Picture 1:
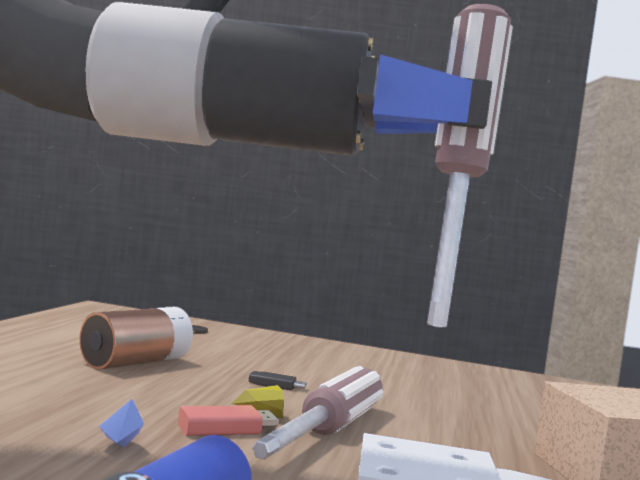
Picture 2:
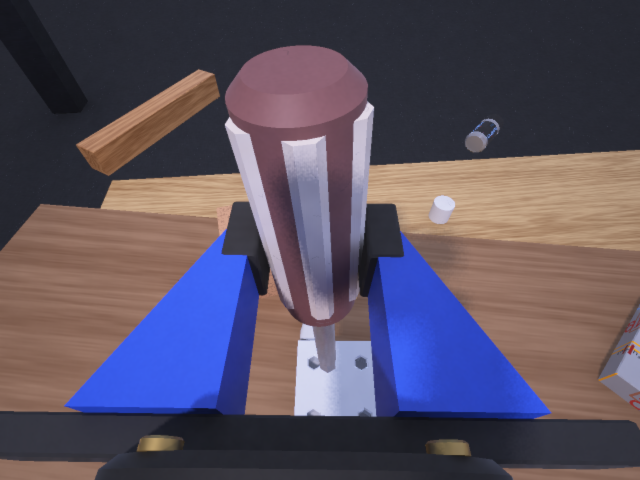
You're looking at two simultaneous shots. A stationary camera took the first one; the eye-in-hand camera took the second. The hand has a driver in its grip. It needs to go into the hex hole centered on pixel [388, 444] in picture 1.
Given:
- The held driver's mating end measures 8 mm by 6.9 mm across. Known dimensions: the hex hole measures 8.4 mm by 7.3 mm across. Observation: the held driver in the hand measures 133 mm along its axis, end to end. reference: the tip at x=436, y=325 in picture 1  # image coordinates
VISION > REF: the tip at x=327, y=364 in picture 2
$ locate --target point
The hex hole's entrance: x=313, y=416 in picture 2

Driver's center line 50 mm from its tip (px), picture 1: x=455, y=207
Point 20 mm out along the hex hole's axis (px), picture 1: x=394, y=399
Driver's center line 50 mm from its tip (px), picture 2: x=322, y=317
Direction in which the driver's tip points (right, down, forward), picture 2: [0.06, 0.62, 0.78]
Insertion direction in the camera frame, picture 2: [-0.01, 0.61, 0.79]
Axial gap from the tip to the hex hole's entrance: 55.3 mm
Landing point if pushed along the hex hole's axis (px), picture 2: x=325, y=392
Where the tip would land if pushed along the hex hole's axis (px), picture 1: x=419, y=455
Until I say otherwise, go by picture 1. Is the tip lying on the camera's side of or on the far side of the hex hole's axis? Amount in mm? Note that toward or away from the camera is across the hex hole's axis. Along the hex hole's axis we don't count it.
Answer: Camera's side, 6.4 mm
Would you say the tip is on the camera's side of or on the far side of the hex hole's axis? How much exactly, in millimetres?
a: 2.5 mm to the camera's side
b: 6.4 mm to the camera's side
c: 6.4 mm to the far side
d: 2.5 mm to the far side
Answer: b
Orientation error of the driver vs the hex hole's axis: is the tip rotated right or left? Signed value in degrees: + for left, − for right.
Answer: 1
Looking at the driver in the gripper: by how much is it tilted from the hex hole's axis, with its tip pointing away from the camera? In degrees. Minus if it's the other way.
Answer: -4
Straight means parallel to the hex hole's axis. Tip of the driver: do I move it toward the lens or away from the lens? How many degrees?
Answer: Away from the lens, 4°
